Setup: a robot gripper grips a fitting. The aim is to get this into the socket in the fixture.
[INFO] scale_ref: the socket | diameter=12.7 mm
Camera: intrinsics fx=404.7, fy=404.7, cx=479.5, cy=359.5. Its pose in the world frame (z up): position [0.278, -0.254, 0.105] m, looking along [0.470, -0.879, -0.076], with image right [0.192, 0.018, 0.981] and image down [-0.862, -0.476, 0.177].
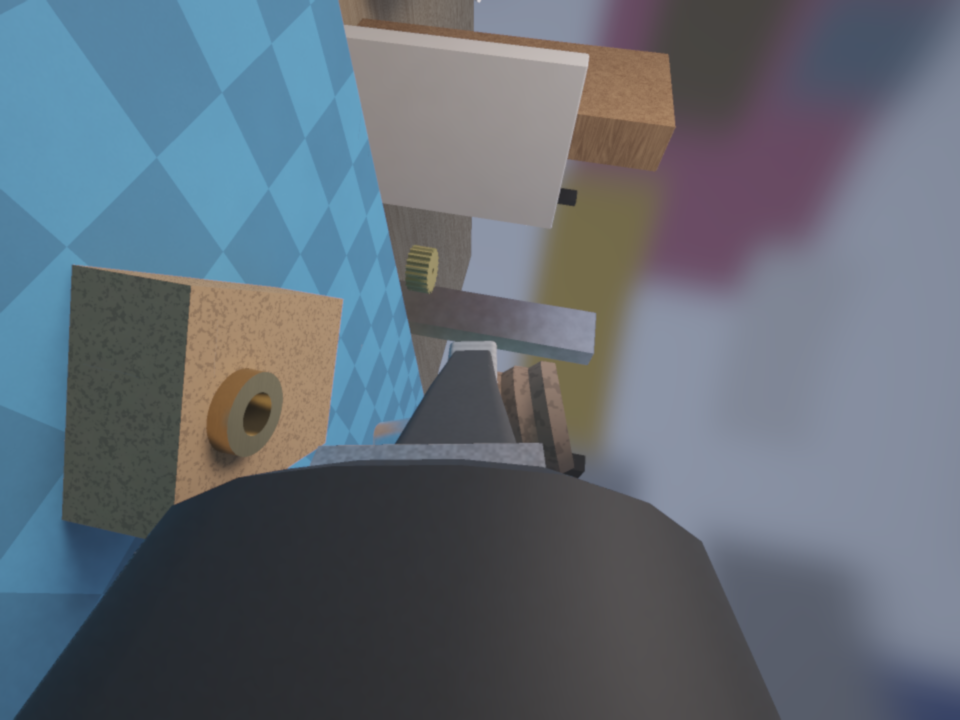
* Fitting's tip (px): (382, 442)
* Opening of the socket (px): (257, 413)
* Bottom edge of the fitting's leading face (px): (382, 461)
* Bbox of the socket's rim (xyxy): [242, 392, 271, 435]
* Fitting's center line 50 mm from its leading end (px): (559, 414)
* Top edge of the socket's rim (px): (264, 392)
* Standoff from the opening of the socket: 37.0 mm
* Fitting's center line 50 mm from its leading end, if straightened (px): (558, 477)
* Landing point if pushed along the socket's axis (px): (259, 417)

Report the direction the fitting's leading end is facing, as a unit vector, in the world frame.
[-0.26, -0.25, -0.93]

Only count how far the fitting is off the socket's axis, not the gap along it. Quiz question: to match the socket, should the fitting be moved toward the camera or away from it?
Toward it

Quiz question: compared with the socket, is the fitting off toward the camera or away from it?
Away from it

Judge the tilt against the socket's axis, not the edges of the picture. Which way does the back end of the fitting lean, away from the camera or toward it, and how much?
Toward the camera, 11 degrees.

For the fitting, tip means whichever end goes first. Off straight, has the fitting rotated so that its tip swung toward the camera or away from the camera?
Away from the camera

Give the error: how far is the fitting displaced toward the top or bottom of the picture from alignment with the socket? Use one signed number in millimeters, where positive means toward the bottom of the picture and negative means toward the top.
+1.0 mm

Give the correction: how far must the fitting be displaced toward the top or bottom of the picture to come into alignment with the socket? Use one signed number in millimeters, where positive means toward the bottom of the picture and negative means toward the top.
-1.0 mm

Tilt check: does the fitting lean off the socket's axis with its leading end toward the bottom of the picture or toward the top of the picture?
Down

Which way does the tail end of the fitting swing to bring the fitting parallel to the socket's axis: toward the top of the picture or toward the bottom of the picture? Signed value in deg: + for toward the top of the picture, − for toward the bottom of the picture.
-18

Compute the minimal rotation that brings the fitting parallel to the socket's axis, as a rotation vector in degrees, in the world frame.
[15, -15, 0]
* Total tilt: 21 degrees
